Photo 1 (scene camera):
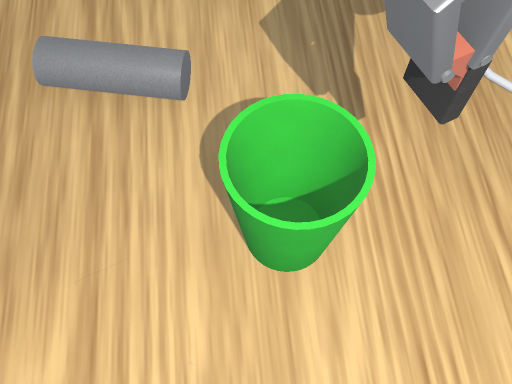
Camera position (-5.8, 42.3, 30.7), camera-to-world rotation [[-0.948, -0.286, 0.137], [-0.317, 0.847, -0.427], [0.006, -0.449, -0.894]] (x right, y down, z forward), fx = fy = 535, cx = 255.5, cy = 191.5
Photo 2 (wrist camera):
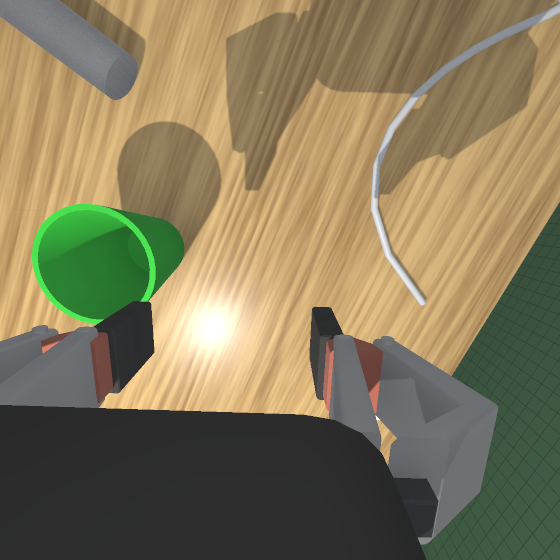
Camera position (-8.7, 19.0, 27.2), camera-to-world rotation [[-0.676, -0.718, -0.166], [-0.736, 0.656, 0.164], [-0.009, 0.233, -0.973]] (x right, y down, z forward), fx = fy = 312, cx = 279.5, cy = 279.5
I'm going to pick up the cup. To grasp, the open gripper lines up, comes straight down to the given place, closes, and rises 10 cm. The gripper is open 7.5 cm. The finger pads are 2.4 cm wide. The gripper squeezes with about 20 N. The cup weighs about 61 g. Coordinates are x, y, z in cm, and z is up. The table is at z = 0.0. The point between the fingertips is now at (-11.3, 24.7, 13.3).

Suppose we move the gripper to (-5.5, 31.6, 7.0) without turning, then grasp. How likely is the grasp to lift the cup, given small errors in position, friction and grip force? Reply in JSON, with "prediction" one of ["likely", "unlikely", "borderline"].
{"prediction": "likely"}

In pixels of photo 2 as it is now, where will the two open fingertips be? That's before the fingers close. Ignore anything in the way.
(59, 296) and (170, 299)

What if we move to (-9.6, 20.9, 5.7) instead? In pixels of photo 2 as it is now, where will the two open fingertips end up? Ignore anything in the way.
(216, 233) and (325, 236)

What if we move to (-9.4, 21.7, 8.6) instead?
(195, 244) and (320, 248)

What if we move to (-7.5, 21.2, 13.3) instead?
(142, 216) and (313, 221)

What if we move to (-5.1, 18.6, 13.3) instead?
(140, 130) and (322, 136)

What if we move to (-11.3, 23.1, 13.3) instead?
(176, 306) and (336, 311)

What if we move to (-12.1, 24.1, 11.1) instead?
(188, 315) and (325, 320)

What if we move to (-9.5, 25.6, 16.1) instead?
(73, 339) and (268, 345)

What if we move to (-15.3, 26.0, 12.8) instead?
(198, 392) and (341, 396)
